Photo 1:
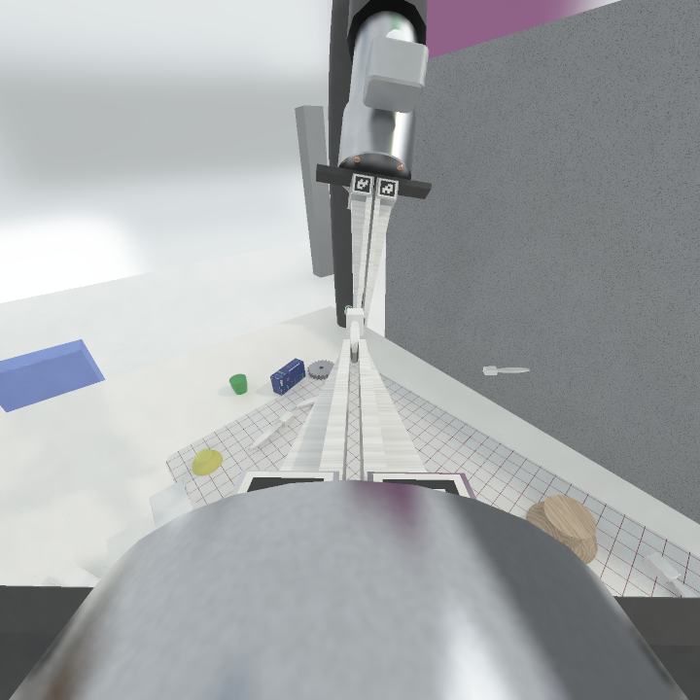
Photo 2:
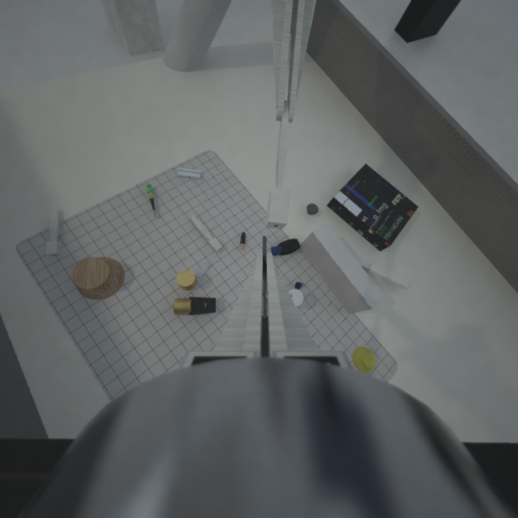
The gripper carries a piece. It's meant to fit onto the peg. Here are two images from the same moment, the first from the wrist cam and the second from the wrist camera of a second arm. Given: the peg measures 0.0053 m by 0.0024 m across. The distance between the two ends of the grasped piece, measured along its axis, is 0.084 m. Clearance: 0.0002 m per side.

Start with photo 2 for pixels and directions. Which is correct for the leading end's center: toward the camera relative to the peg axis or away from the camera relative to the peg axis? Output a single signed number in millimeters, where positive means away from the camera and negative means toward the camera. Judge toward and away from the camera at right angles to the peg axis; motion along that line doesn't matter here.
-2.3

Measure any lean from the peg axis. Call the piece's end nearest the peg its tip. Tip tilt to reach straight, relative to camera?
9.0° away from the camera.

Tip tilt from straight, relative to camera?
9.0° toward the camera.

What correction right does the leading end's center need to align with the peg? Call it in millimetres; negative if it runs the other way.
-7.4

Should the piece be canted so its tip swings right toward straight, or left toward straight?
Right

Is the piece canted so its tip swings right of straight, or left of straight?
Left
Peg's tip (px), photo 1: (363, 321)
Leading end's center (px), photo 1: (354, 317)
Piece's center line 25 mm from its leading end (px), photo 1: (354, 326)
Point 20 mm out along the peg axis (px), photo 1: (367, 324)
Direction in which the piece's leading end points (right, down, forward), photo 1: [0.01, -0.32, 0.95]
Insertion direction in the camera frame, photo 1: [-0.09, -0.18, 0.98]
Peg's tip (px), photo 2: (264, 236)
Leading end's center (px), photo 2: (276, 225)
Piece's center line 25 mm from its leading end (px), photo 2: (278, 188)
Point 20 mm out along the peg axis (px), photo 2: (264, 204)
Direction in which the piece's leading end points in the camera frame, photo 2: [-0.08, 0.99, -0.10]
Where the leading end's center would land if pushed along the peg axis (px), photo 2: (276, 235)
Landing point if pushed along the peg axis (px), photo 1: (354, 317)
